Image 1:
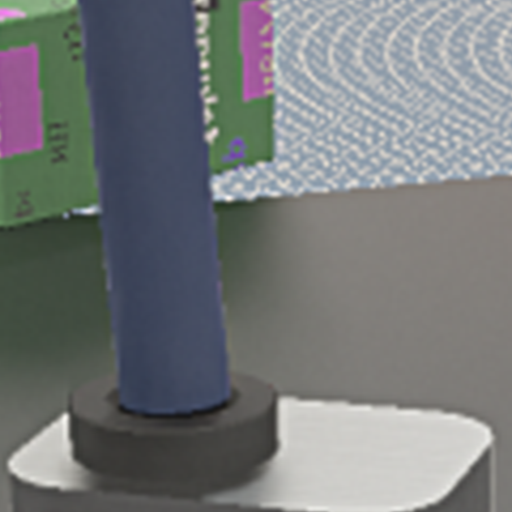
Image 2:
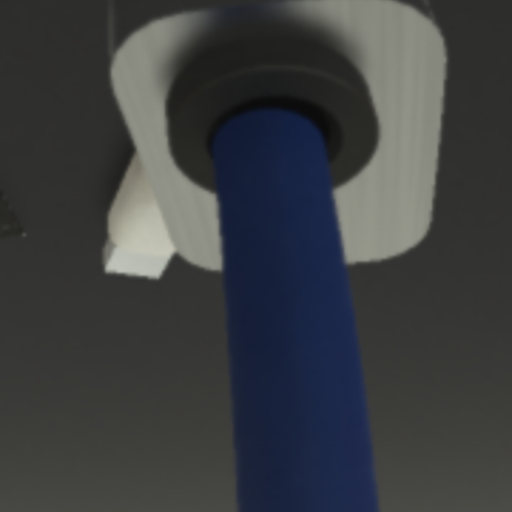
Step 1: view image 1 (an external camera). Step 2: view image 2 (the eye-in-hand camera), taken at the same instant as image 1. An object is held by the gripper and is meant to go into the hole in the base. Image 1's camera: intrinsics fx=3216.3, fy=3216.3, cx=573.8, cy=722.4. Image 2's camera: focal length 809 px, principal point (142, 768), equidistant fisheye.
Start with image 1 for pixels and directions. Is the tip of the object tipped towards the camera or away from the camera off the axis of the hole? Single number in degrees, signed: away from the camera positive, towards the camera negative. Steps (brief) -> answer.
If it were straight, the object would be seen about 72° from end-on
It's seen about 73° from end-on
Its rear end leans 73 - 72 = 1° away from the camera, so its tip points towards the camera
=> -1
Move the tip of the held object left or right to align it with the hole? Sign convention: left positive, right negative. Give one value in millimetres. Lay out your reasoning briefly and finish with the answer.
Tip at (175, 396), hole at (173, 397)
Gap along the axis ≈ 0.5 mm
Pushed straight in, it lands at (175, 399)
Its miss has a component of 1.8 px right
Scale that way ≈ 7.61 px/mm
Offset = 1.8 / 7.61 = 0.2 mm
=> 0.2
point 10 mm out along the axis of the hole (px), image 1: (170, 324)
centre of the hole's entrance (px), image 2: (274, 142)
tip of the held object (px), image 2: (268, 148)
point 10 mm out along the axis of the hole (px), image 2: (283, 194)
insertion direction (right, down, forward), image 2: [-0.03, -1.00, 0.02]
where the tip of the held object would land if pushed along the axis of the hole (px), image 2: (267, 145)
